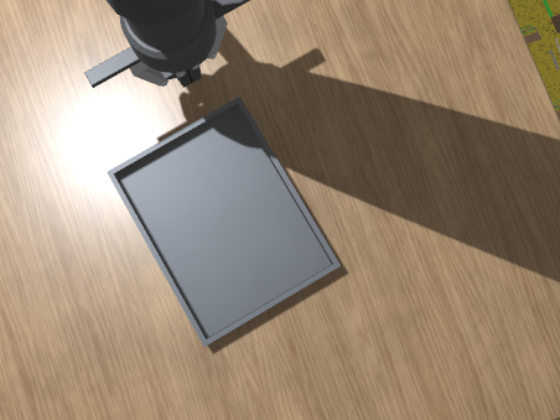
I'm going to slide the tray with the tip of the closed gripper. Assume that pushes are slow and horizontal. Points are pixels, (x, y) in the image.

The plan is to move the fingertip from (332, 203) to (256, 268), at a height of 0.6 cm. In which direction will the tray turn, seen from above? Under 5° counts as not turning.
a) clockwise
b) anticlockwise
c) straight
a
